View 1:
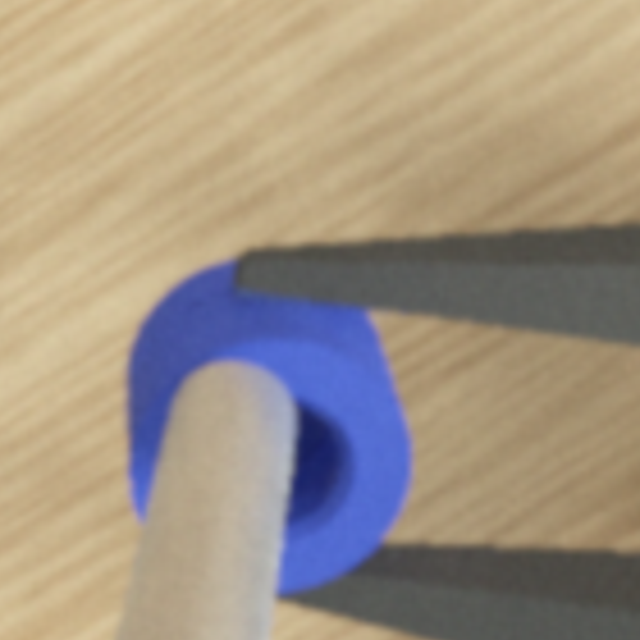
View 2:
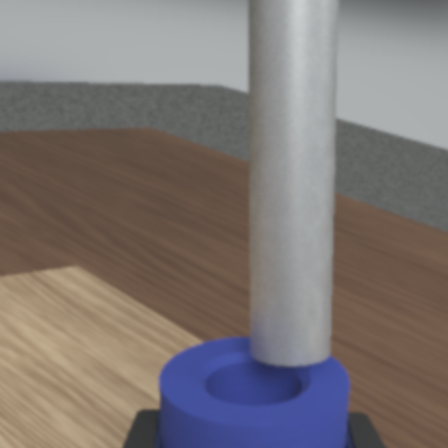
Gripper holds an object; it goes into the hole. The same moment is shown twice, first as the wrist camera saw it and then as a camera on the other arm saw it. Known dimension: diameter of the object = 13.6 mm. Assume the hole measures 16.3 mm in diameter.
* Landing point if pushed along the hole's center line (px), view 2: (289, 361)
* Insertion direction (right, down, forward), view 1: [0.04, -0.52, 0.85]
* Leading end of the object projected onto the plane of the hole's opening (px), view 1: (232, 412)
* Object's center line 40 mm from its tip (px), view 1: (199, 599)
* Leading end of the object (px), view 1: (232, 419)

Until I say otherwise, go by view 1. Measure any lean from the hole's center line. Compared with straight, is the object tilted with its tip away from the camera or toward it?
It's tilted with its tip away from the camera.

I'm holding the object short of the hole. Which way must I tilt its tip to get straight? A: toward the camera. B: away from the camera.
A
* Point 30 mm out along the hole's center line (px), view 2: (256, 201)
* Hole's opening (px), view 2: (253, 377)
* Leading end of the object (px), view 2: (290, 352)
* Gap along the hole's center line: 1.7 mm

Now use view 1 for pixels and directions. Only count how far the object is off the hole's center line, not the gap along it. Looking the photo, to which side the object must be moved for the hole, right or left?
Right
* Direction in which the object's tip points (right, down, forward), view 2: [0.03, 0.95, 0.32]
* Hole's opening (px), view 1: (269, 471)

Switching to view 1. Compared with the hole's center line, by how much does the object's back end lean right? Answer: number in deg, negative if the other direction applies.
-8

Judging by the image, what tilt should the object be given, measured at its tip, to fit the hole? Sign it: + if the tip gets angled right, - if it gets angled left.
-8°
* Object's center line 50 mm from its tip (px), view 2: (292, 42)
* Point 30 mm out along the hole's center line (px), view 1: (293, 607)

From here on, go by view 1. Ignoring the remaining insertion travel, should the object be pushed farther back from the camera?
Yes.

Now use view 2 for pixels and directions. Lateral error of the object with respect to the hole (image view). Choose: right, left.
Right
